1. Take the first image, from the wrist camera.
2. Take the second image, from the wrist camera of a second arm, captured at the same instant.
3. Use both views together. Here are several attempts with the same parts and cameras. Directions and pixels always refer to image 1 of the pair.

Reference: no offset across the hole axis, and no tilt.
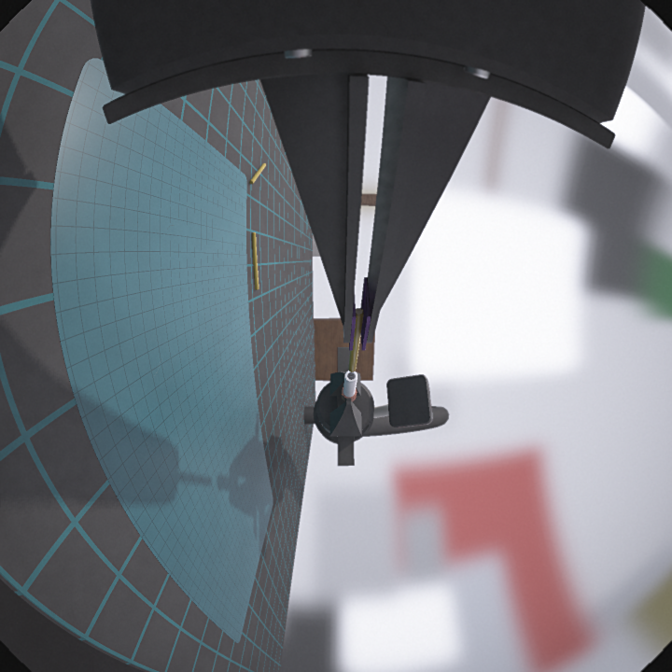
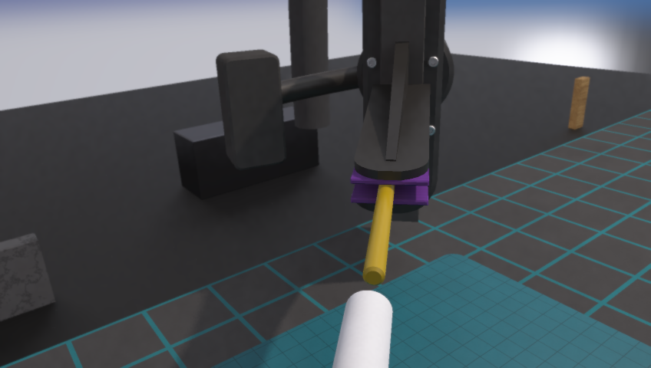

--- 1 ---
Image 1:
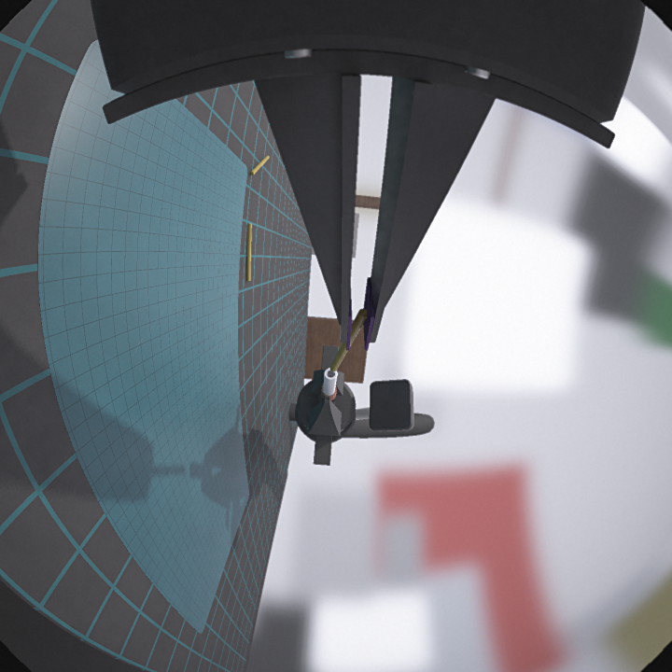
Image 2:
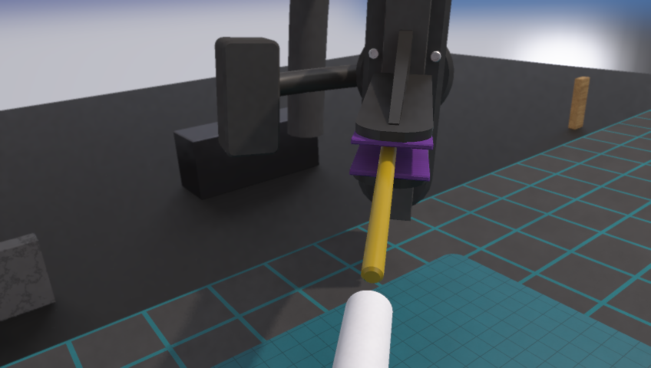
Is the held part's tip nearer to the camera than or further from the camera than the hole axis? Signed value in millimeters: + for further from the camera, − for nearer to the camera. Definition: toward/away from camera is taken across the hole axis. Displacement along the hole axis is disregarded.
-0.1
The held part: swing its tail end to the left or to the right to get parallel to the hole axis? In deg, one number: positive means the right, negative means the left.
-10
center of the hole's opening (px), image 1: [330, 373]

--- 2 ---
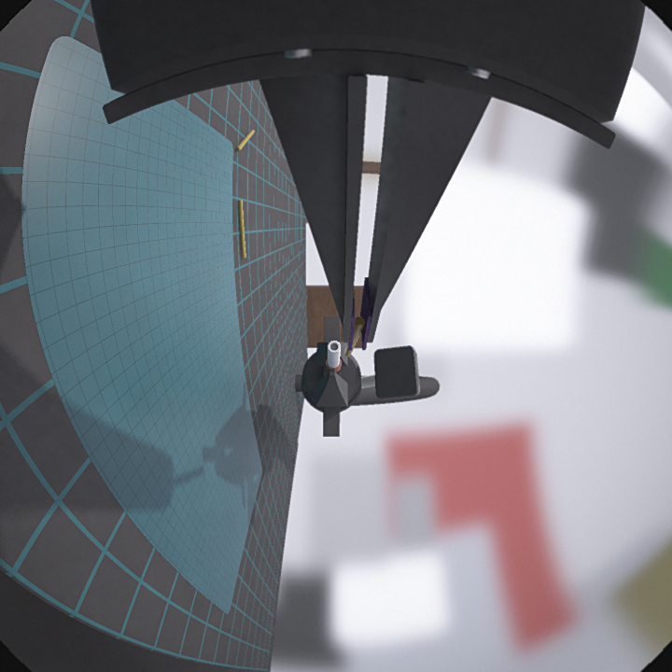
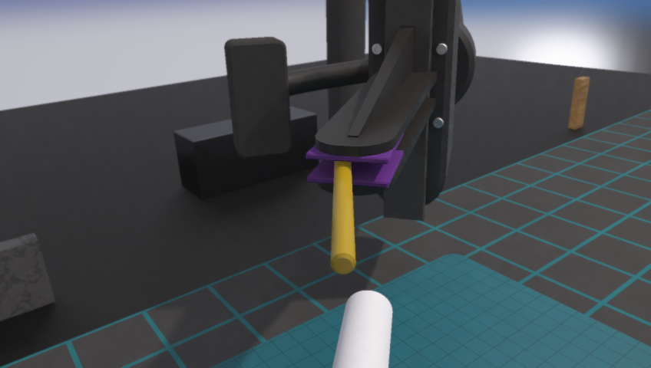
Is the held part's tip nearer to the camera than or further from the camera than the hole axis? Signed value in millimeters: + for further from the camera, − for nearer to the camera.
-3.8
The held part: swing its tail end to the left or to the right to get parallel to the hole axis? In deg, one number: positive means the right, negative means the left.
-2
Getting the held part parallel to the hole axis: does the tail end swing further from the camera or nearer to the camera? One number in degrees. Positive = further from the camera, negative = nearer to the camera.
8
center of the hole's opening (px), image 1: [334, 346]

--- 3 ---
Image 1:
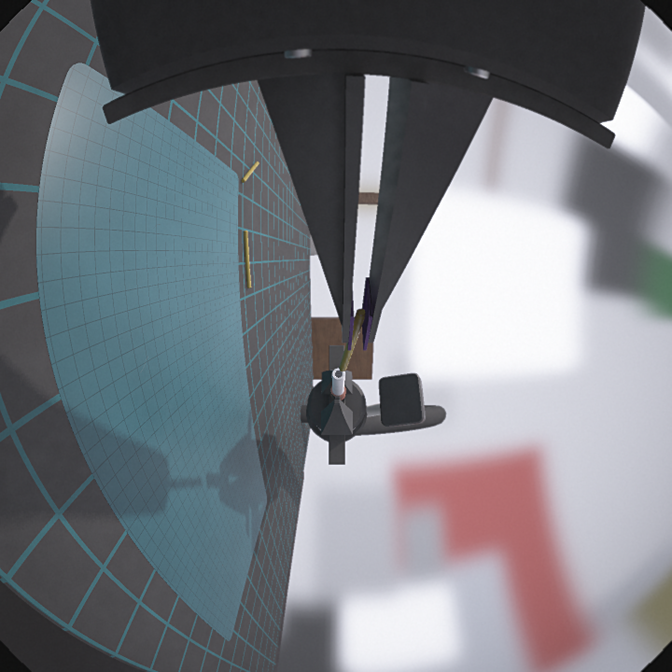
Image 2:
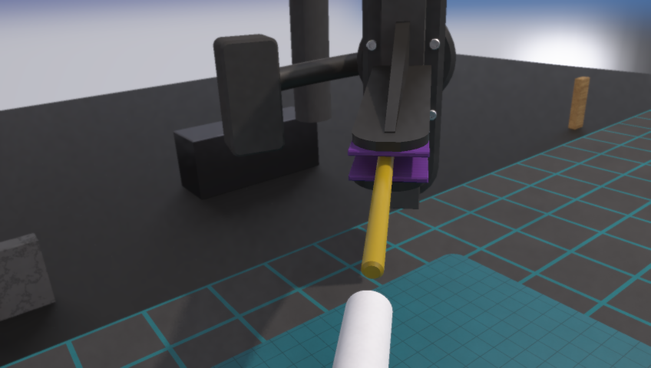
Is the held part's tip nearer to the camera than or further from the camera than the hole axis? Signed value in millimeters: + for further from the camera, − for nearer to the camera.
0.0
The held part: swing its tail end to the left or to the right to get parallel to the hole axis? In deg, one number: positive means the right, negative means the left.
-7
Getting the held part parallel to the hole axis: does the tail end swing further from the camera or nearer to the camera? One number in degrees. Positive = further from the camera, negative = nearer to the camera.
0
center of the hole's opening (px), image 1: [338, 374]

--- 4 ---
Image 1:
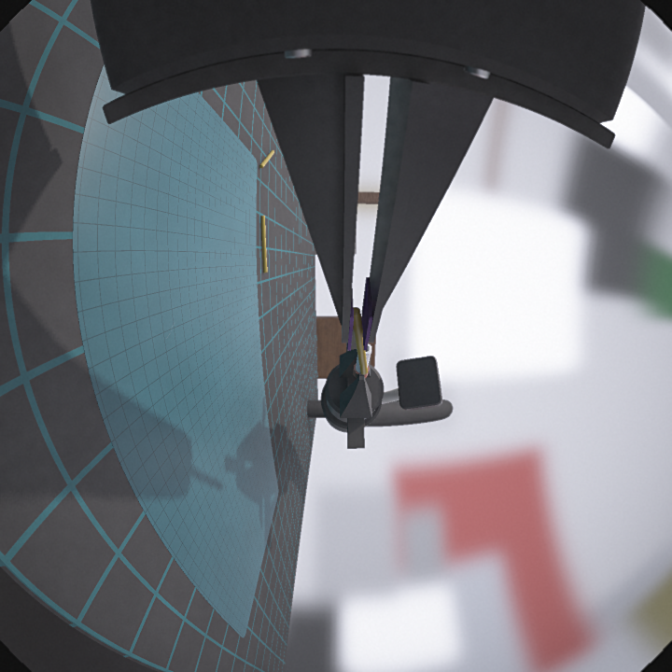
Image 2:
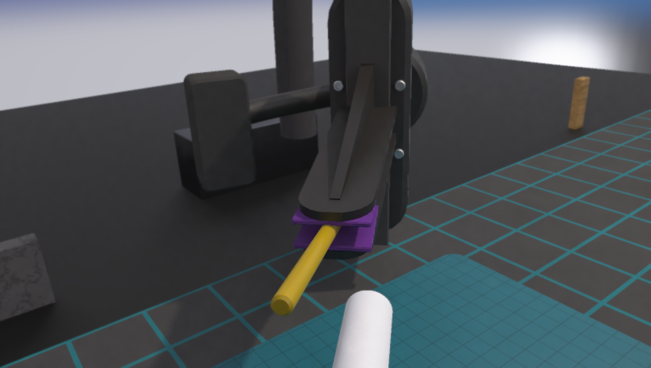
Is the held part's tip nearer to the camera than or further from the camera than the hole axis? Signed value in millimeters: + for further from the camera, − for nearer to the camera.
-17.1
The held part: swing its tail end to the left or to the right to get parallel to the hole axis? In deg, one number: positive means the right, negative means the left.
9
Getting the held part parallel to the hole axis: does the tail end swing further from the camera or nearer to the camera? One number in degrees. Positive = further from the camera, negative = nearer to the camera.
-1
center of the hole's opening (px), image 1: [365, 348]

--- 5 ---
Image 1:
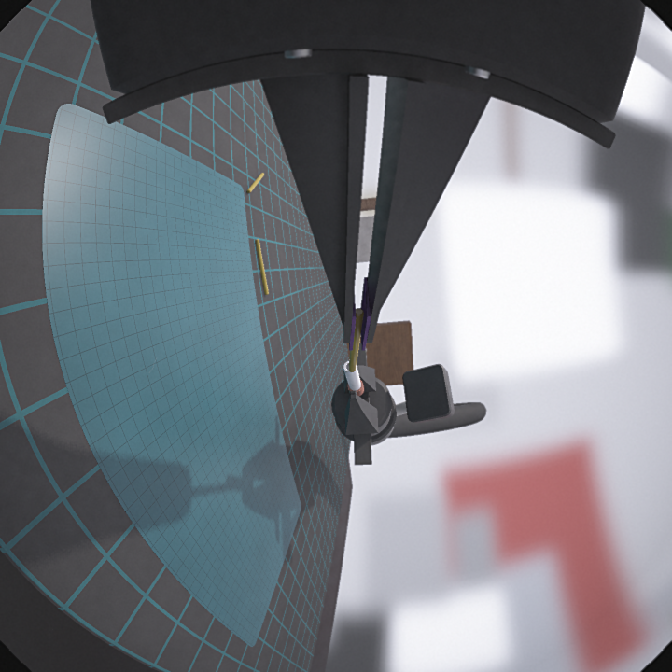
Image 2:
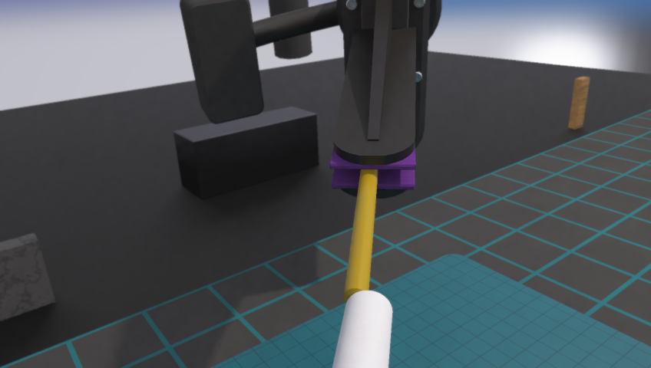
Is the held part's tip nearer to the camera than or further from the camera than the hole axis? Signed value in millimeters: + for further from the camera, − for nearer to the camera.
-2.8
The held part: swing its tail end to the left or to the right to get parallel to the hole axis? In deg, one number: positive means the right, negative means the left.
-9
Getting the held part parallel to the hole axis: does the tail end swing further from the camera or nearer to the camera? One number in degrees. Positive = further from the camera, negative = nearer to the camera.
4
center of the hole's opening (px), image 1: [349, 366]
